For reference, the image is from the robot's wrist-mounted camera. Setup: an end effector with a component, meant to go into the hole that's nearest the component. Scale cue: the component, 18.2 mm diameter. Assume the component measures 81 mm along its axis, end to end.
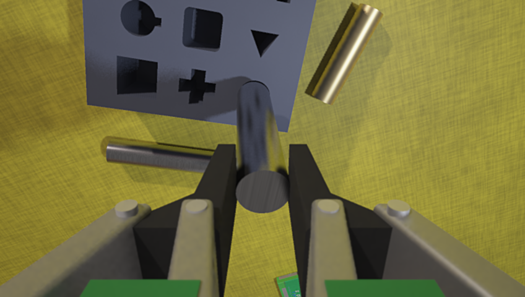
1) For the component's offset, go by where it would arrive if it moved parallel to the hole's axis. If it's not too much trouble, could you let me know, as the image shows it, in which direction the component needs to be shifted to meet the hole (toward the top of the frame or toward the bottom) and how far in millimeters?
Toward the bottom of the frame, 2.4 mm

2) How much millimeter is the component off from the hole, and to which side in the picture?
1.1 mm to the left

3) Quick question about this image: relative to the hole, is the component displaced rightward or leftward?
It's displaced leftward.

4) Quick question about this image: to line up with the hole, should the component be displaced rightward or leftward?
It should be displaced rightward.

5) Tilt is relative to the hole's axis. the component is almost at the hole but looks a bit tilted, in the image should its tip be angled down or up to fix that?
its tip should be angled down.
